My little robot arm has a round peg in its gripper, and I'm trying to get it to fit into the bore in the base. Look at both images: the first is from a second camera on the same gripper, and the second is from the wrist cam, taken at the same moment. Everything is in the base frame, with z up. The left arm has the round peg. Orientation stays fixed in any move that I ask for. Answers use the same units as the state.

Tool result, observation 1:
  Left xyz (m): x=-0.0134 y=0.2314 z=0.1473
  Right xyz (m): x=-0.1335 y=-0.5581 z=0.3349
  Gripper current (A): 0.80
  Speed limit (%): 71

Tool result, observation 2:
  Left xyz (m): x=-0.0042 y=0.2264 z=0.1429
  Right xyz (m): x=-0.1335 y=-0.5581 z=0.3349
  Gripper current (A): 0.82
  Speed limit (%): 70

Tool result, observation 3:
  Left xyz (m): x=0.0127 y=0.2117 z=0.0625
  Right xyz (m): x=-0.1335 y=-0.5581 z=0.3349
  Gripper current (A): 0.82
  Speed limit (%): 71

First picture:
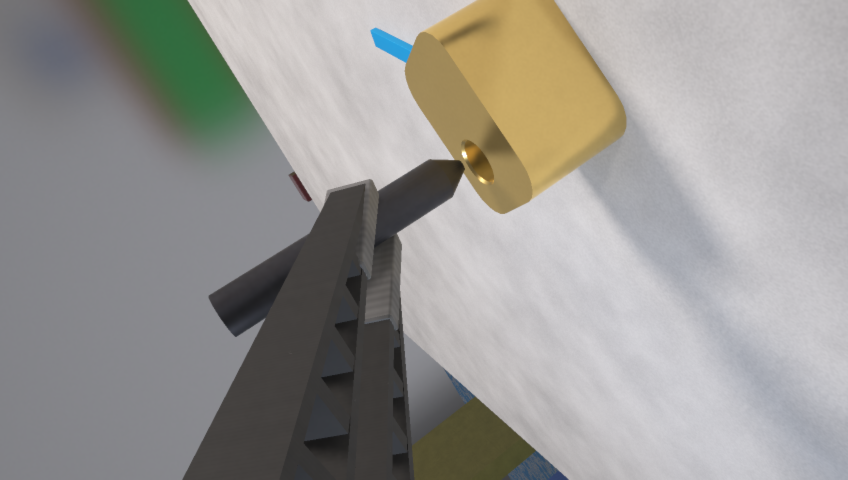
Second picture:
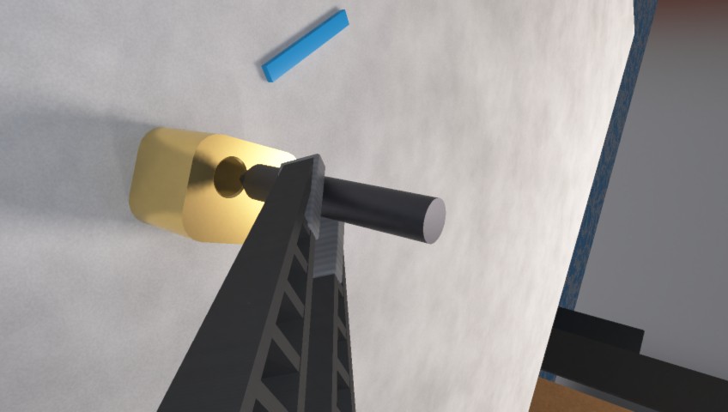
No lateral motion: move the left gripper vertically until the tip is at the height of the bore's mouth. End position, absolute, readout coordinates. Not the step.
x=0.0127 y=0.2117 z=0.0585
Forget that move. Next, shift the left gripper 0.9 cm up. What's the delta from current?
x=0.0000 y=0.0000 z=0.0090
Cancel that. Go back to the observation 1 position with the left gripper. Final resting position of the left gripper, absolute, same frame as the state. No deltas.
x=-0.0134 y=0.2314 z=0.1473
